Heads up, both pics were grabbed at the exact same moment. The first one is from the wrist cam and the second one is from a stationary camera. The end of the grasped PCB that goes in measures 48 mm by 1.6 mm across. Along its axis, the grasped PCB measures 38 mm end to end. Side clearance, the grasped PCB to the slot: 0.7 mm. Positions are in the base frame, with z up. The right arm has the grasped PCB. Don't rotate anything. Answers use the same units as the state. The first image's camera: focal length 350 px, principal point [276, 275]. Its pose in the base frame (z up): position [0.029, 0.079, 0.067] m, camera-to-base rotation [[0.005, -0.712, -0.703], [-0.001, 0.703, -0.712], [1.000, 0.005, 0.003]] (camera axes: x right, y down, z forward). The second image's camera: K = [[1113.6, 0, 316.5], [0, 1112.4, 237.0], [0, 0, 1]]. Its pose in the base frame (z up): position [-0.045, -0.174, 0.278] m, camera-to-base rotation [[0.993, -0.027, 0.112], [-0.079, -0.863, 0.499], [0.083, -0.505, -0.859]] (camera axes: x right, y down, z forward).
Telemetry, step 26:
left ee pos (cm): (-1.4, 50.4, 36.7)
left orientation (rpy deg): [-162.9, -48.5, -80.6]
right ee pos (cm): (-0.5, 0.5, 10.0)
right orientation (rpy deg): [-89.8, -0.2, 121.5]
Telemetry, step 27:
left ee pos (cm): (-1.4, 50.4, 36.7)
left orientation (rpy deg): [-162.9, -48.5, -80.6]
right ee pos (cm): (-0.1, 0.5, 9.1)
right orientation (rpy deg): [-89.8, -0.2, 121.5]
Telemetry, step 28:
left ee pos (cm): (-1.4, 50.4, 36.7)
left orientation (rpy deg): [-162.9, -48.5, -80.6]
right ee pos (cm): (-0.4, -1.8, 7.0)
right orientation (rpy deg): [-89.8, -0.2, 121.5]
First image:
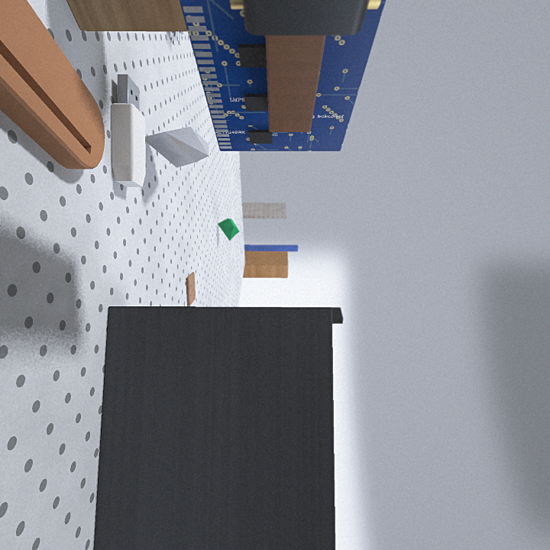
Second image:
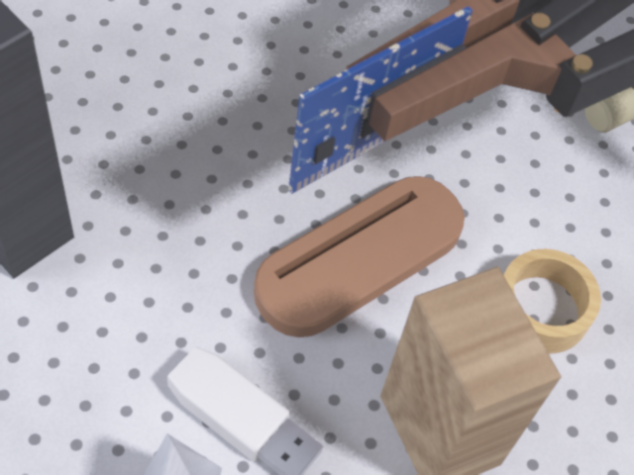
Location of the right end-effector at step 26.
(-0.5, 0.5, 10.0)

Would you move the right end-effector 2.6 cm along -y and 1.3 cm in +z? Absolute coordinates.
(-0.4, -4.4, 8.3)

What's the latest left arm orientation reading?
[-162.9, -48.5, -80.6]
